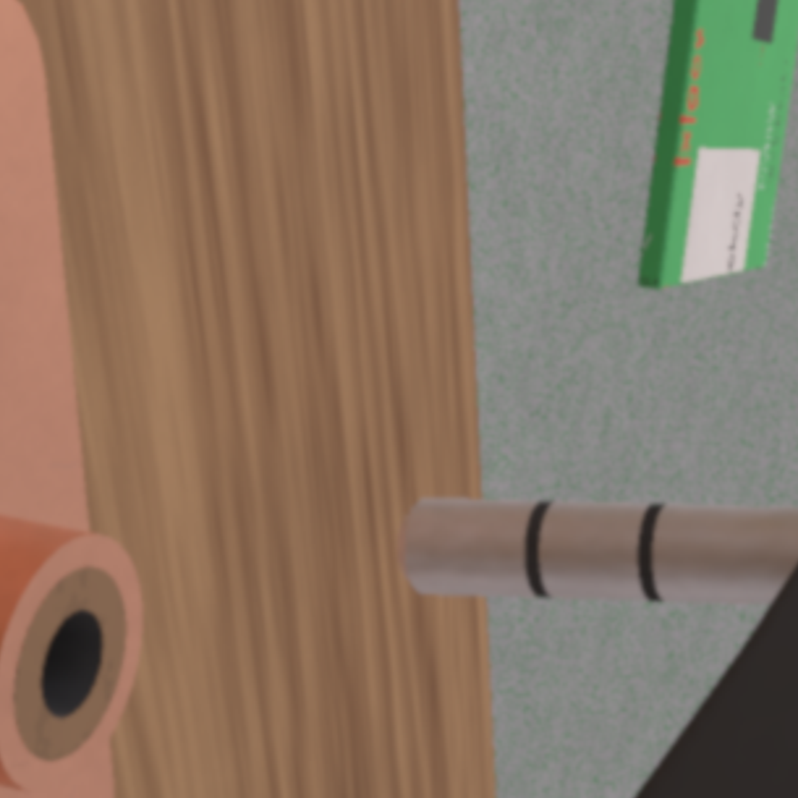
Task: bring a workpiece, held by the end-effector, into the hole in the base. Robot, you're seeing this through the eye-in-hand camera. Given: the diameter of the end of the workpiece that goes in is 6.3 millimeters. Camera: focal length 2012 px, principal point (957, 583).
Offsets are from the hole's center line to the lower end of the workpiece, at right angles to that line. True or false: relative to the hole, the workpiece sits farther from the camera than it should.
True
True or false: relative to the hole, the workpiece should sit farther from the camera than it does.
False
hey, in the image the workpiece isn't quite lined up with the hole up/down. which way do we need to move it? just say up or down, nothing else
down
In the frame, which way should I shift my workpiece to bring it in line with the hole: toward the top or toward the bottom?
bottom
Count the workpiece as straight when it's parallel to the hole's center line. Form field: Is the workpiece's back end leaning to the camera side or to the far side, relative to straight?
The back end leans 4° to the camera side.
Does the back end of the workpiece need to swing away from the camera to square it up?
Yes
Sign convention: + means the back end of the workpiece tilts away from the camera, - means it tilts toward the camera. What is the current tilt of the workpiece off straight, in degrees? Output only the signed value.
-4
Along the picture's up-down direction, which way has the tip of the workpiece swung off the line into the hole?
Downward
